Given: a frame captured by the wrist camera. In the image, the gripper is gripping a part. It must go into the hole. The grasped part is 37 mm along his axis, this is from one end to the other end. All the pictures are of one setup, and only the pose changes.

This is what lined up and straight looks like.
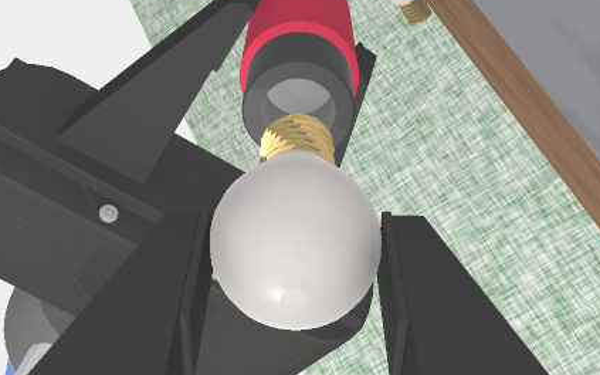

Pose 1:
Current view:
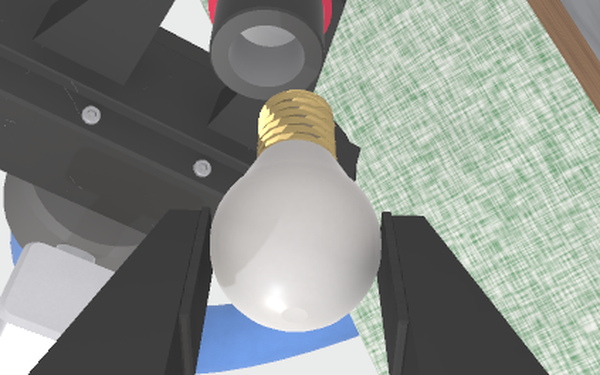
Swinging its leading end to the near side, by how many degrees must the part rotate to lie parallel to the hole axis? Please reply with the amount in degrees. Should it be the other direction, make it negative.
1

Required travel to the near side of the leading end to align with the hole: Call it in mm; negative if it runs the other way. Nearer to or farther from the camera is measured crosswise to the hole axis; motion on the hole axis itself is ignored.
0.2
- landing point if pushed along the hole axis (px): (298, 59)
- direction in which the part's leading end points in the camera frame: [0.03, -0.68, 0.73]

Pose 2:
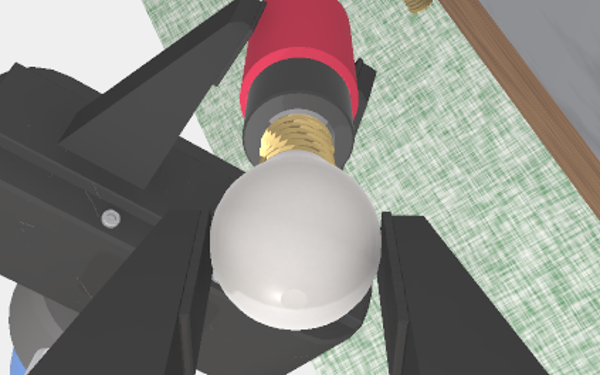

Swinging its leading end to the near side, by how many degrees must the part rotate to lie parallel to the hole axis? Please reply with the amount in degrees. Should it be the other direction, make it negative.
3

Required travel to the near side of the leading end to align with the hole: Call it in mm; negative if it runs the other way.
-5.3
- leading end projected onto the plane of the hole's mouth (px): (298, 114)
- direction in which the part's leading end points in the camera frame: [0.03, -0.51, 0.86]

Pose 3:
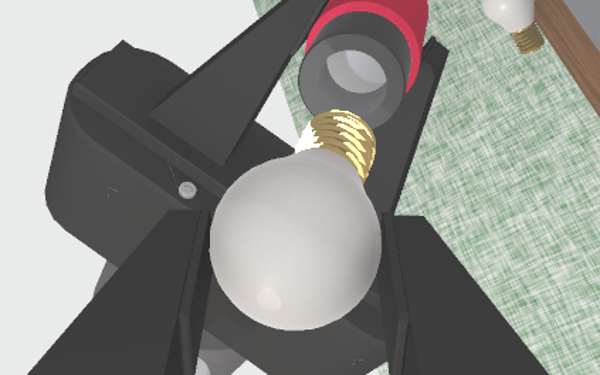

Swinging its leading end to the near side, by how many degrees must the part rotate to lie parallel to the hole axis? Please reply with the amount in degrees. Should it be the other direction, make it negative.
-7

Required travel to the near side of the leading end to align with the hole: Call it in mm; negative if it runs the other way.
1.3
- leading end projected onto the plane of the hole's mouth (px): (357, 94)
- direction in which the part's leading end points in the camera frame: [0.30, -0.53, 0.79]

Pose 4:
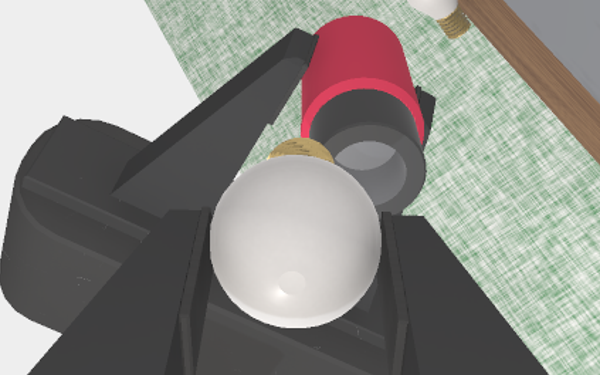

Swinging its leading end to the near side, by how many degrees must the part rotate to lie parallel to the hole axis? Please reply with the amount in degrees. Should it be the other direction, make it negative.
11

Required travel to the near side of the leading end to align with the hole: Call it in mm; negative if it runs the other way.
-3.6
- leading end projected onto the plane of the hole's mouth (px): (300, 160)
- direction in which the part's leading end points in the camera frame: [0.05, -0.34, 0.94]

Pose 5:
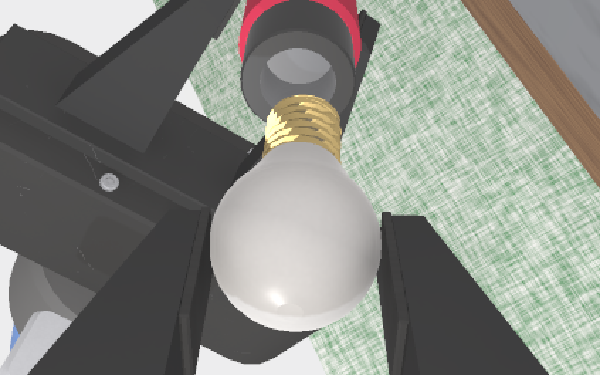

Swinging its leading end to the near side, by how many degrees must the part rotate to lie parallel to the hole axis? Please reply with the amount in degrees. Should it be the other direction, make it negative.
-7

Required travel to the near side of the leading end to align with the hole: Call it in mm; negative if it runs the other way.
0.9
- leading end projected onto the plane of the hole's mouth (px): (305, 87)
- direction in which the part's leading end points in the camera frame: [0.07, -0.65, 0.76]

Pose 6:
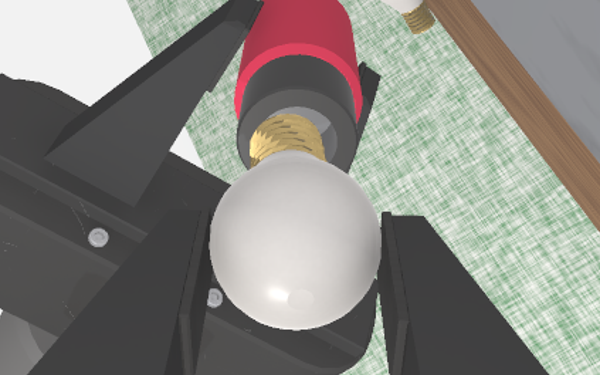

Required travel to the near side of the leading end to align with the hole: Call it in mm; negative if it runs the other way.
0.1
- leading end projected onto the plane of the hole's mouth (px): (286, 143)
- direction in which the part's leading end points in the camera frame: [-0.04, -0.51, 0.86]

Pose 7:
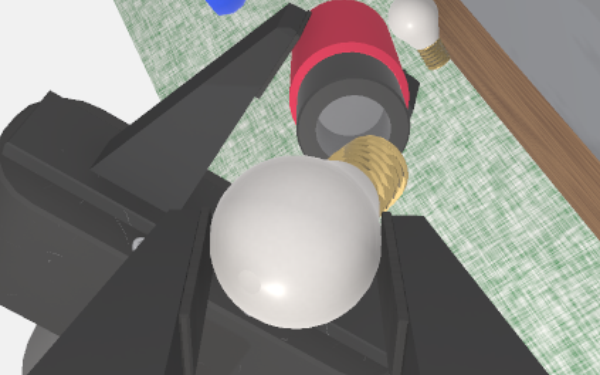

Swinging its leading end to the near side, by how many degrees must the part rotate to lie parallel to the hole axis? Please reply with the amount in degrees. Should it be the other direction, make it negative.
8

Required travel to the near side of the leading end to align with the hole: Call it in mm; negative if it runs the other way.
1.5
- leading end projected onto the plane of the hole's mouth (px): (368, 135)
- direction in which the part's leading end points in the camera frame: [0.51, -0.35, 0.79]
